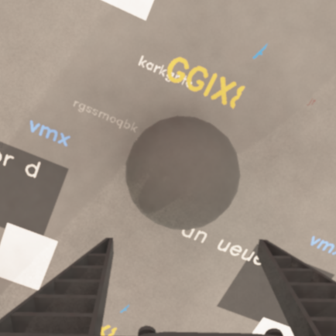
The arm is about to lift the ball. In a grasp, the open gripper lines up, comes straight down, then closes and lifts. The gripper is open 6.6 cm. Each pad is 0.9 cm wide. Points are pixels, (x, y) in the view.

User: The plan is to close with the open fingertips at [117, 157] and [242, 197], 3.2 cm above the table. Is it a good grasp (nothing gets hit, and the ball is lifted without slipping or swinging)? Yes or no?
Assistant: Yes
